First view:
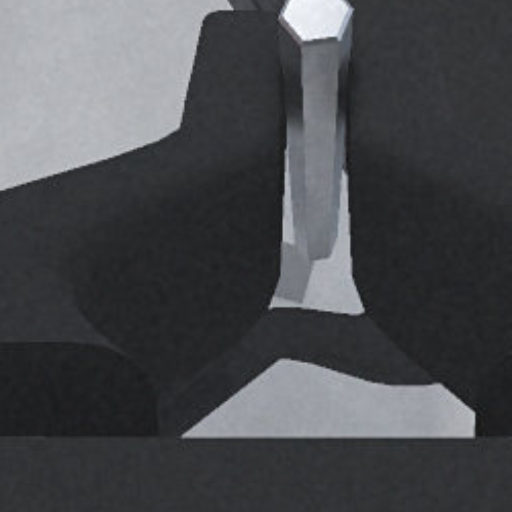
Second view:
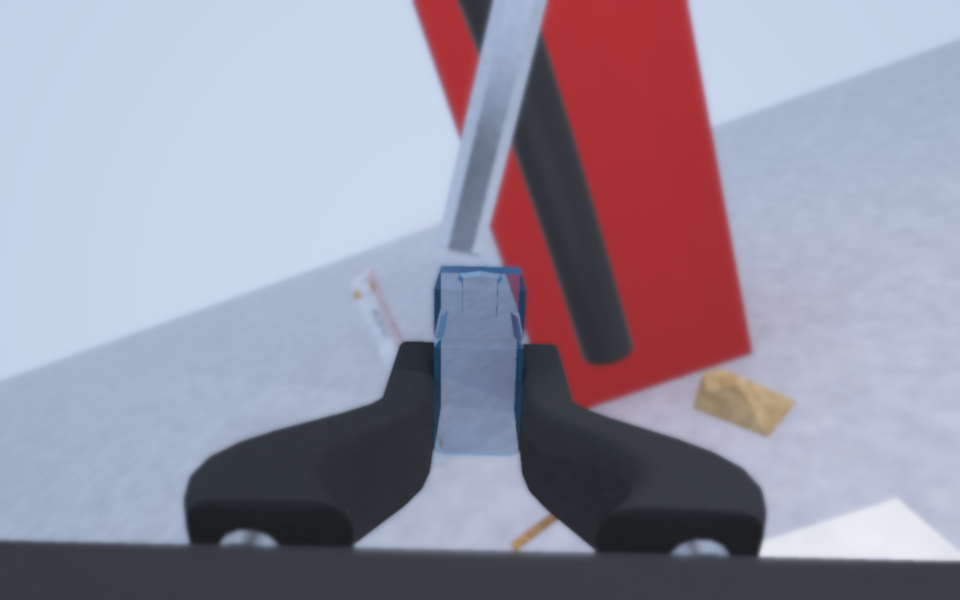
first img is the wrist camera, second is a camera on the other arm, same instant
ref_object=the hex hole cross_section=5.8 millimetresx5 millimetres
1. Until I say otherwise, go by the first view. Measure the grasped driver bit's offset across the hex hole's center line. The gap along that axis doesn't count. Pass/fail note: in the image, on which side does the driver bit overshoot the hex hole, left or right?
Right

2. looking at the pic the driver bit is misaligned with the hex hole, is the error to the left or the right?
to the right

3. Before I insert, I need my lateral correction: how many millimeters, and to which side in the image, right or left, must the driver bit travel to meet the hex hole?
17.4 mm, left

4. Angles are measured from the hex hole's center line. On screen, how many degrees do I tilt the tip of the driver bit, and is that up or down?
8°, up

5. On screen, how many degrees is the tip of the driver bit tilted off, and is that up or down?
8°, down

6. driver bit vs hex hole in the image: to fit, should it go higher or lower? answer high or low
low

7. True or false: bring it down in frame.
True

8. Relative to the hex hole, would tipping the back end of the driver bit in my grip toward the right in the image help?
Yes

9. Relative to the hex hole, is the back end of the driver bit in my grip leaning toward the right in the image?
No
